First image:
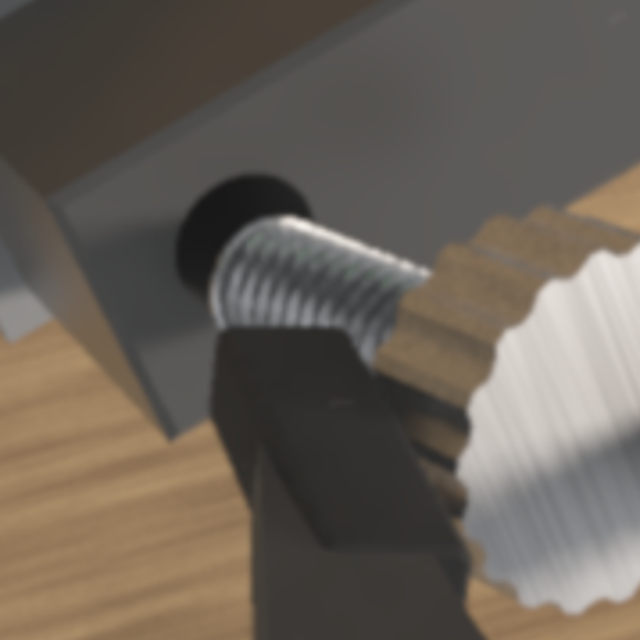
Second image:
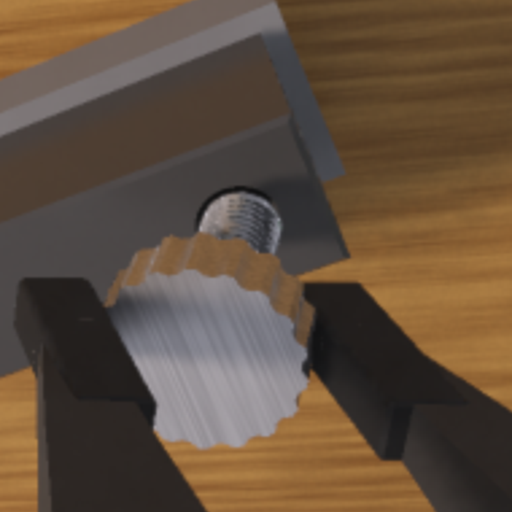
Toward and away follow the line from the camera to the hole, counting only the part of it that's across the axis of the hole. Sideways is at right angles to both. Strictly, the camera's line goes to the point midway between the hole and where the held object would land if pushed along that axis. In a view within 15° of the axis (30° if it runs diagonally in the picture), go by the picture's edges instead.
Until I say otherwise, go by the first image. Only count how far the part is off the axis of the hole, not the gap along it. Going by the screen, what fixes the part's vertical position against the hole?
Bring it higher
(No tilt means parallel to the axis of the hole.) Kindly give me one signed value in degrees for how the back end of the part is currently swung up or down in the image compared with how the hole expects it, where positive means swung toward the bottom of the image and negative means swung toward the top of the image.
-12°
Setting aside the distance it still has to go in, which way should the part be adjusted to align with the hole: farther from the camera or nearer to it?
Nearer
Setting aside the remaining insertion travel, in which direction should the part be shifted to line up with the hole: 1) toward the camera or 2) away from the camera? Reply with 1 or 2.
1
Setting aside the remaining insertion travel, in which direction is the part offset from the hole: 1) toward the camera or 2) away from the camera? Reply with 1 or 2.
2
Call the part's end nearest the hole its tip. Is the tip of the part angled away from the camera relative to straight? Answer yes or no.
no
